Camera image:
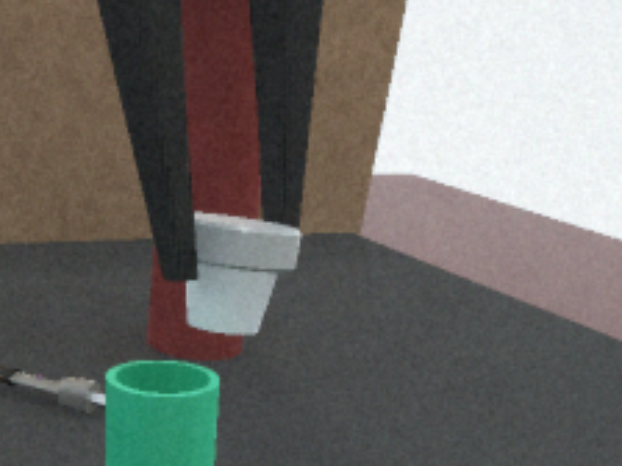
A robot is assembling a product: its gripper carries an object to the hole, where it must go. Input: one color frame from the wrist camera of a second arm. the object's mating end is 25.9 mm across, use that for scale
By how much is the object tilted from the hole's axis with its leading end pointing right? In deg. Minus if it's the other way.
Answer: -5
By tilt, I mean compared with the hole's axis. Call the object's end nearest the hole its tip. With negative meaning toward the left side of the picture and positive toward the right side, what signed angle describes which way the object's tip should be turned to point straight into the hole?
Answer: +5°
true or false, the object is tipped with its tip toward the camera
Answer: true
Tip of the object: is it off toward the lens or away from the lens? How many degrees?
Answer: Toward the lens, 6°
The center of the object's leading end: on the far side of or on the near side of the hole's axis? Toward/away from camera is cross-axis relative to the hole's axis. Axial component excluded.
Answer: Far side
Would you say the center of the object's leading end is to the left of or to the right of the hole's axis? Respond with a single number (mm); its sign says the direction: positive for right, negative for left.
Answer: 16.1
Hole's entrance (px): [162, 377]
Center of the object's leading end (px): [222, 326]
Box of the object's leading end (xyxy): [187, 319, 257, 334]
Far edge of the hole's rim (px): [164, 362]
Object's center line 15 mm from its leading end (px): [230, 273]
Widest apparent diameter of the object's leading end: 71 px
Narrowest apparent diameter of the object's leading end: 12 px
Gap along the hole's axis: 6.8 mm
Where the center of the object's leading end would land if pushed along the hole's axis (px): [221, 350]
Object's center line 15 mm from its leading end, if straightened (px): [226, 273]
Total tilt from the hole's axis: 7°
